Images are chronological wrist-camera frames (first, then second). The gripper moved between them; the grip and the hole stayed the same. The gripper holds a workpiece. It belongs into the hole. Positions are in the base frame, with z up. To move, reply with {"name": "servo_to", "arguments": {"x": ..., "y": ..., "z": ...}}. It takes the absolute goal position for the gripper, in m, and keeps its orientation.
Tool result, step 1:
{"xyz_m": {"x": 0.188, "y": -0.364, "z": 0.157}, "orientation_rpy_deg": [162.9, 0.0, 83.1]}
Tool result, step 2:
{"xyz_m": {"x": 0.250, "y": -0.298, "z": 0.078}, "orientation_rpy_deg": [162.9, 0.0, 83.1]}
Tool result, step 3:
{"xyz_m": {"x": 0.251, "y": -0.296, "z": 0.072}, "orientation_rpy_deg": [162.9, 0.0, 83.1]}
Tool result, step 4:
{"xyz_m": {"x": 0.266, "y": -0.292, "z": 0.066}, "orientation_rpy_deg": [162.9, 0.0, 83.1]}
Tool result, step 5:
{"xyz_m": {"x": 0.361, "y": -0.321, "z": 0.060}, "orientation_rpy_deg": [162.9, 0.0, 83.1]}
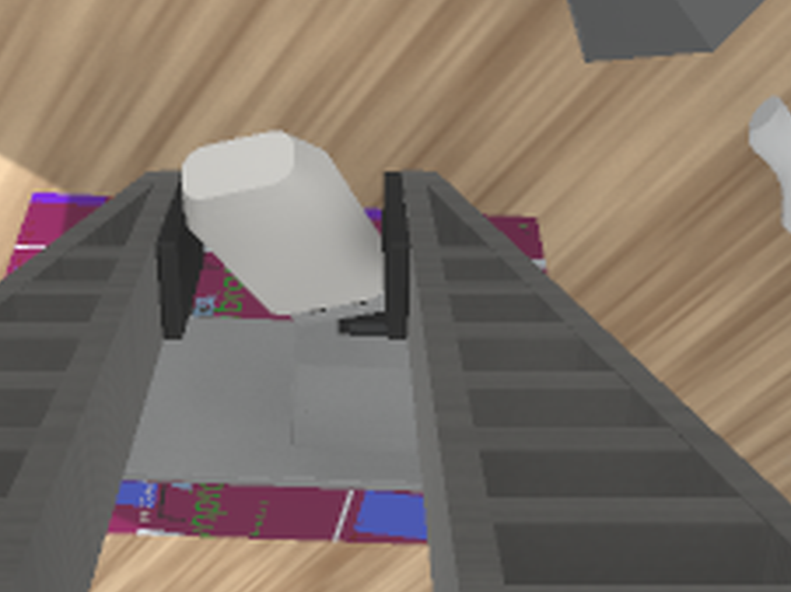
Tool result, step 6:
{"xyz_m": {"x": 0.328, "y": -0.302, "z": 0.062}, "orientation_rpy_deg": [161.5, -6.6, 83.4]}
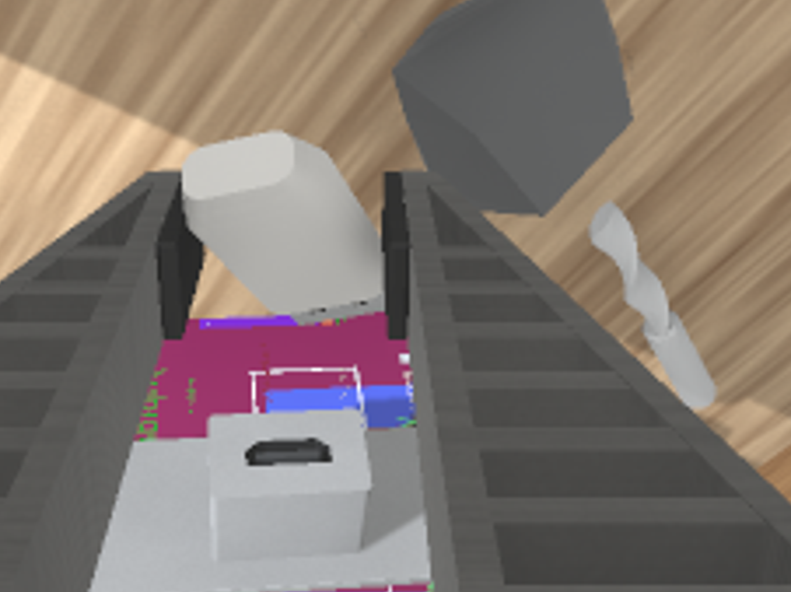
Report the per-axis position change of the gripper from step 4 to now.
{"x": 0.062, "y": -0.010, "z": -0.004}
